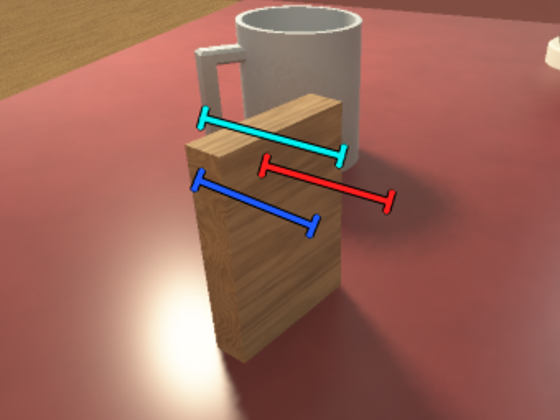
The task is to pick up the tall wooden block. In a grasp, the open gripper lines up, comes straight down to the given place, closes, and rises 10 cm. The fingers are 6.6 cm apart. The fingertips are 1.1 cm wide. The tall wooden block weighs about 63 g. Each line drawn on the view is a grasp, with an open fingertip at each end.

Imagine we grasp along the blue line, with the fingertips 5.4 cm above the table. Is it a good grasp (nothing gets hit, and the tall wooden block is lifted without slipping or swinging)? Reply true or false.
true
